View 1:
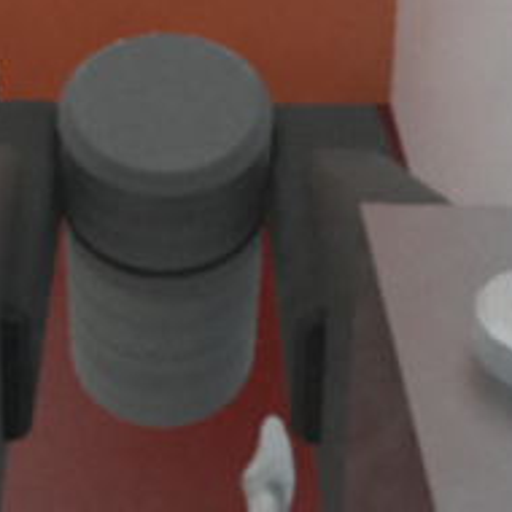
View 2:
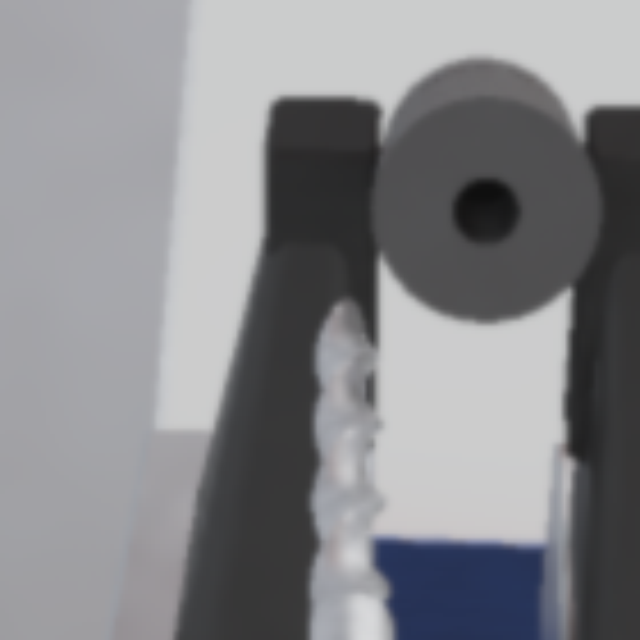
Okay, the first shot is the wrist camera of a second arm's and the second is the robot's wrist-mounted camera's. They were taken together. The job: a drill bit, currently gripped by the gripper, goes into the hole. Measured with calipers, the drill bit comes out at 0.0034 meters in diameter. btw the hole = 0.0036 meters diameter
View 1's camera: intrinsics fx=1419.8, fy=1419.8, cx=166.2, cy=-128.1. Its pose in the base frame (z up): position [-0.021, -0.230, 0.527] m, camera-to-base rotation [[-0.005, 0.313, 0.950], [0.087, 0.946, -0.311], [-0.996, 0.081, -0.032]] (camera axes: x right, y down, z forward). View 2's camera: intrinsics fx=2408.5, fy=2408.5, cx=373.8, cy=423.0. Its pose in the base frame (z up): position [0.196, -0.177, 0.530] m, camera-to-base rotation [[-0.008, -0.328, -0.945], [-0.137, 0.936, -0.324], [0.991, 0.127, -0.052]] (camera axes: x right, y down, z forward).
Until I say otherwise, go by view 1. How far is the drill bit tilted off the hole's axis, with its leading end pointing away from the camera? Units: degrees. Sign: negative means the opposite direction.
+11

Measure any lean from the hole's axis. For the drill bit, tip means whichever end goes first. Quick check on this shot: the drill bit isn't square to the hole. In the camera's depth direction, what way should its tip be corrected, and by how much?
Toward the camera, 11°

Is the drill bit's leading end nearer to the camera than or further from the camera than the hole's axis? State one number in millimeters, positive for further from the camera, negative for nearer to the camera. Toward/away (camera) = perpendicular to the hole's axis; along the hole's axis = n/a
-6.0
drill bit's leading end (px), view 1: (272, 437)
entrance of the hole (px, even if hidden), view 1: (162, 342)
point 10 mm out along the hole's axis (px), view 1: (161, 422)
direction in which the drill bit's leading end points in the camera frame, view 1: [0.06, -0.88, -0.47]
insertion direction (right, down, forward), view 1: [0.01, -0.78, -0.63]
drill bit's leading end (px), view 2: (349, 328)
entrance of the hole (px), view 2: (486, 211)
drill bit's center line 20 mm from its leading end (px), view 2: (350, 493)
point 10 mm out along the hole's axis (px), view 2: (489, 242)
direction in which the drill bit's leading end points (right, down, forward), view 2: [-0.01, -0.42, 0.91]
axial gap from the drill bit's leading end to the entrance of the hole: 0.4 mm
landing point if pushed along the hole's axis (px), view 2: (349, 326)
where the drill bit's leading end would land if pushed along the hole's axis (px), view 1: (273, 434)
